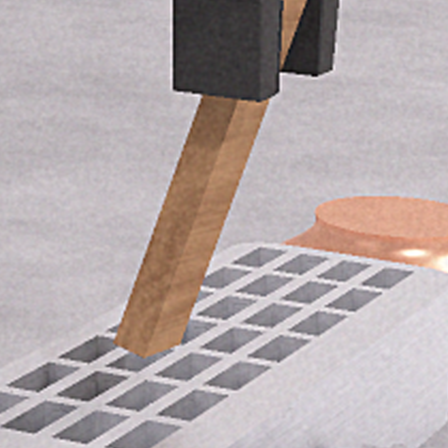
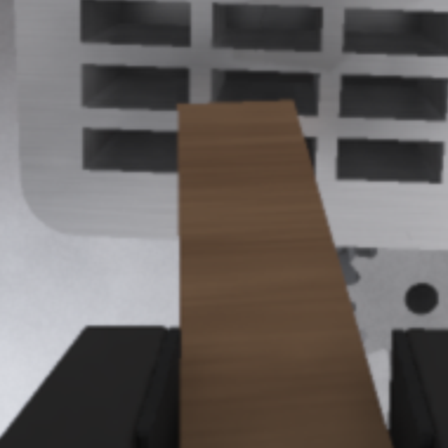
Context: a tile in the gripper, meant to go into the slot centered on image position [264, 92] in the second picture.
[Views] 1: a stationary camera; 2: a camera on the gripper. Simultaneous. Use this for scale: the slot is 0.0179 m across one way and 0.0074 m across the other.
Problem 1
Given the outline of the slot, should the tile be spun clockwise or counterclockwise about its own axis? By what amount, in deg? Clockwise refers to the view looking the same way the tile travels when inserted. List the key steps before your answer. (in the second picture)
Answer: Across its tip, its midline runs from (178, 123) to (292, 119)
Matched to the slot, that would run from (178, 122) to (292, 121)
So it's rolled about 2° counterclockwise
Final answer: Clockwise, 2°
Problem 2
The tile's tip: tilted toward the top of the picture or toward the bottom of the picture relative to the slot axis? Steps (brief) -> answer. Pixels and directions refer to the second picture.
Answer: Tip at (235, 121)
50 mm back along its center line: (269, 360)
If it were straight, that would be at (201, 239)
The difference has a component of 130.7 px toward the bottom of the picture
At about 9.74 px/mm, that's 130.7 / 9.74 = 13.4 mm
Its back end leans asin(13.4 / 50) = 16° that way, so its tip points toward the top of the picture
Final answer: Up
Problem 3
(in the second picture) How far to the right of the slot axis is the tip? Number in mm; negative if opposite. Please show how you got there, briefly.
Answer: Tip at (235, 121), slot at (264, 92)
Gap along the axis ≈ 11.7 mm
Pushed straight in, it lands at (240, 106)
Its miss has a component of 24.7 px left
Scale that way ≈ 6.05 px/mm
Offset = 24.7 / 6.05 = 4.1 mm
Final answer: -4.1
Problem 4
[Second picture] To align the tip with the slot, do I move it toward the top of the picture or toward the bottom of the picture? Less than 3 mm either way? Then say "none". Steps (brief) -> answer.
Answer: Tip at (235, 121), slot at (264, 92)
Gap along the axis ≈ 11.7 mm
Pushed straight in, it lands at (240, 106)
Its miss has a component of 13.4 px toward the bottom of the picture
Scale that way ≈ 5.95 px/mm
Offset = 13.4 / 5.95 = 2.3 mm
Final answer: none
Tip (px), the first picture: (146, 344)
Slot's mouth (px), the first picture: (142, 395)
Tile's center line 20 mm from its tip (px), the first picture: (181, 248)
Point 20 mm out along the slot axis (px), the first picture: (145, 295)
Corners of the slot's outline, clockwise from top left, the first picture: (104, 405), (145, 379), (179, 386), (138, 411)
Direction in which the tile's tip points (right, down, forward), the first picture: [-0.35, 0.89, 0.28]
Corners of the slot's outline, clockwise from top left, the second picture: (211, 68), (320, 72), (318, 116), (210, 112)
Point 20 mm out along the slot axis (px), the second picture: (260, 118)
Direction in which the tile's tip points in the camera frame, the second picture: [-0.12, -0.47, 0.88]
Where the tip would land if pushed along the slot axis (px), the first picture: (144, 403)
